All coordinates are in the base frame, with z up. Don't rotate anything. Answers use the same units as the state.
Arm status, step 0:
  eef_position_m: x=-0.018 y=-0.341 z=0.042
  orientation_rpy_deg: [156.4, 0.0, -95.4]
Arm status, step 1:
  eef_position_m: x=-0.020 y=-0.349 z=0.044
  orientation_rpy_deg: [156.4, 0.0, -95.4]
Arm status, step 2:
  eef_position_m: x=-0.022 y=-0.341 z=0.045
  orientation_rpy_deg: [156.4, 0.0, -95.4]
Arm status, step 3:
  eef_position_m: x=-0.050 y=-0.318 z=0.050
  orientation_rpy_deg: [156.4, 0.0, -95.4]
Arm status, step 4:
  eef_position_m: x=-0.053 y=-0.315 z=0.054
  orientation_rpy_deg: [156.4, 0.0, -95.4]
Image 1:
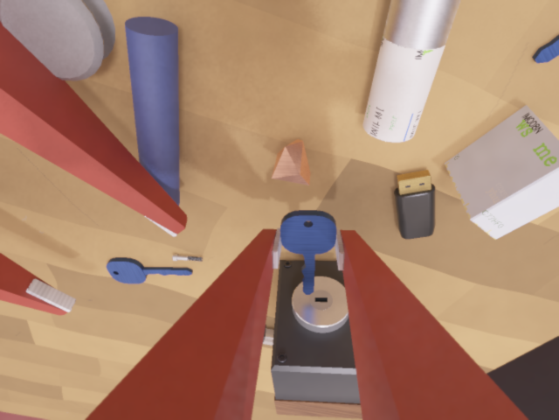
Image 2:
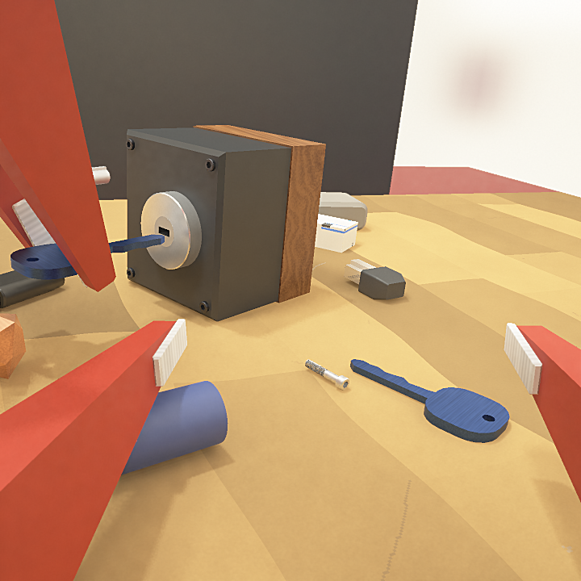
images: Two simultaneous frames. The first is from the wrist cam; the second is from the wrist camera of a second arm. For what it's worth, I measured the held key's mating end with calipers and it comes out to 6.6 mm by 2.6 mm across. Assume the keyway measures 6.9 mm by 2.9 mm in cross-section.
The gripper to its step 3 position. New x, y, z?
x=-0.050 y=-0.318 z=0.050
